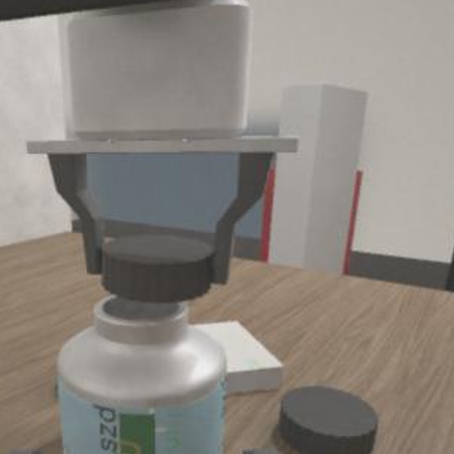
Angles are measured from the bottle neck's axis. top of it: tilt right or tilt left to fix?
left

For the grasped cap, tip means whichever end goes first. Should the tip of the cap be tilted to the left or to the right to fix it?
The tip should be tilted to the right.

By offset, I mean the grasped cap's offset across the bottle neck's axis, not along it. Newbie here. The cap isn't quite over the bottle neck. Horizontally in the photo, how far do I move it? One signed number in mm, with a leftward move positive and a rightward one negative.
+8.2 mm

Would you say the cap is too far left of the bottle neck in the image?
No
